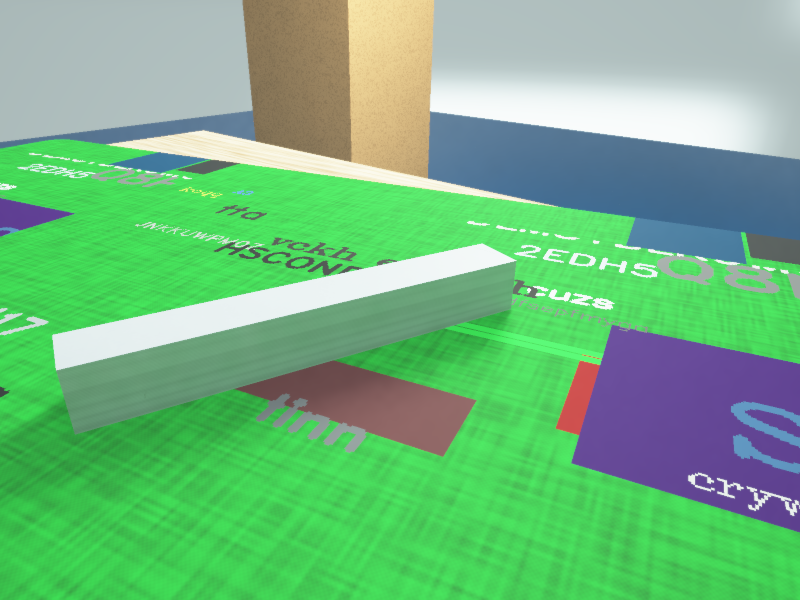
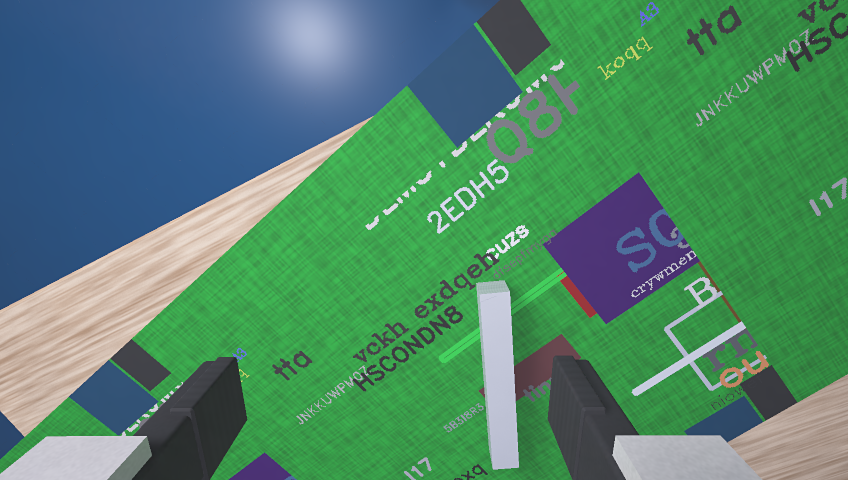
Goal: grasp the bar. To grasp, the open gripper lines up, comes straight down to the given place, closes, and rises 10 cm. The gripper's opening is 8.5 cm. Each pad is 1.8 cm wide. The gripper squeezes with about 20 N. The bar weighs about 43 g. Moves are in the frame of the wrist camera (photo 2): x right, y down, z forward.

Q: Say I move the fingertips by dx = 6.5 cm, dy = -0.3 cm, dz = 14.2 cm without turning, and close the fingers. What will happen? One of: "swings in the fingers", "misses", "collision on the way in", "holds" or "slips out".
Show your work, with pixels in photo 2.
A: Open fingertips: (446, 300) and (578, 299)
Their height above the table: 1.0 cm
Way in: clear.
The fingers overlap it by 0.8 cm from their tips.
Width at the pads: 1.8 cm
Once gripped, the pads press on it head-on.
Weight: about 43 g
Center of mass: (498, 378), 6.2 cm horizontally from the middle of where it's gripped
The pads can hold that.
Answer: holds

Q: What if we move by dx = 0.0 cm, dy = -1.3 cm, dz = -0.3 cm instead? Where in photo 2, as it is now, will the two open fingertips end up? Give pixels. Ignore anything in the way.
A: (238, 345) and (553, 343)

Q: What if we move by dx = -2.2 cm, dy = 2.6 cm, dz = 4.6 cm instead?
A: (242, 410) and (456, 410)

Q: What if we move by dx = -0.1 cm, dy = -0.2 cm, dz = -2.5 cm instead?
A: (180, 426) and (583, 425)

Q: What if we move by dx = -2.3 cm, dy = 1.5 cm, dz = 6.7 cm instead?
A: (262, 365) and (450, 364)
